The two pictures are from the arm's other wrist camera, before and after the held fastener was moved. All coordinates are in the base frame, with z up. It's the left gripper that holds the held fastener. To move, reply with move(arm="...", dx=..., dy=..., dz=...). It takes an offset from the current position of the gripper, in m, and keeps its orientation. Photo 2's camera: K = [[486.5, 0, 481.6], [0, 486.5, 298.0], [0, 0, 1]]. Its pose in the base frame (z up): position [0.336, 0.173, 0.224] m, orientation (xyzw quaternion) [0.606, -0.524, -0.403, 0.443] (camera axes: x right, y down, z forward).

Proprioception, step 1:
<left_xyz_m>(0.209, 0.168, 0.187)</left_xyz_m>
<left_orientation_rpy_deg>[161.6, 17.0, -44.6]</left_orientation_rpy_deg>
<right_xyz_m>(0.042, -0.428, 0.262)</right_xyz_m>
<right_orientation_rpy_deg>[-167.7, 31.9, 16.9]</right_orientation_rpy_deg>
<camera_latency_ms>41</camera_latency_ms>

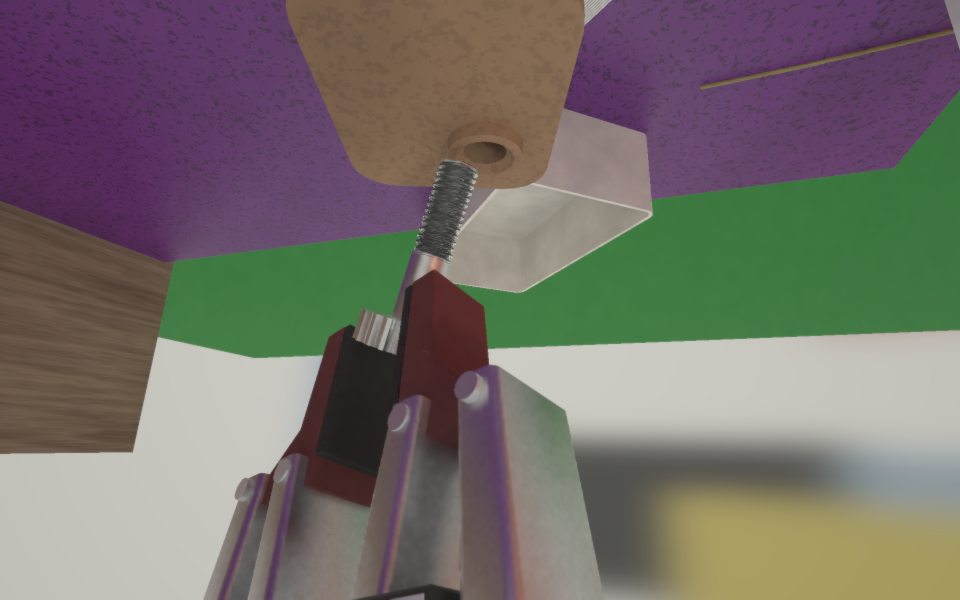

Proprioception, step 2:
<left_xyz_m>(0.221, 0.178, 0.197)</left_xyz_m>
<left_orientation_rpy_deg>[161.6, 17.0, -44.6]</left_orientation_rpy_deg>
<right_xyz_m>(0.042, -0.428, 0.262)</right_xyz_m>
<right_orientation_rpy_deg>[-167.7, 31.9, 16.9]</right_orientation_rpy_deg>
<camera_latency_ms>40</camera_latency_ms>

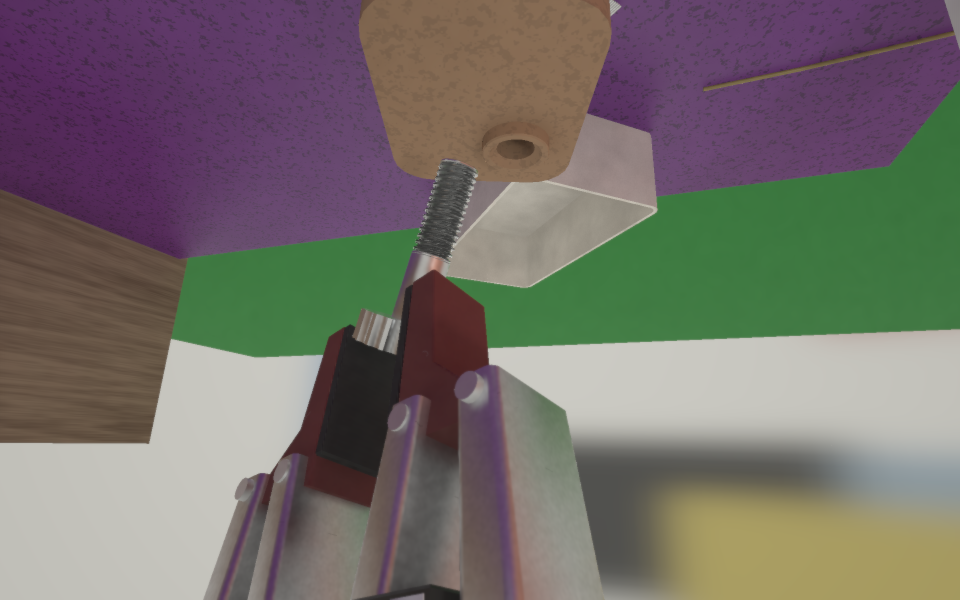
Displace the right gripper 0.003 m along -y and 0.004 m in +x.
move(arm="right", dx=0.004, dy=-0.003, dz=0.000)

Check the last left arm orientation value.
[161.6, 17.0, -44.6]
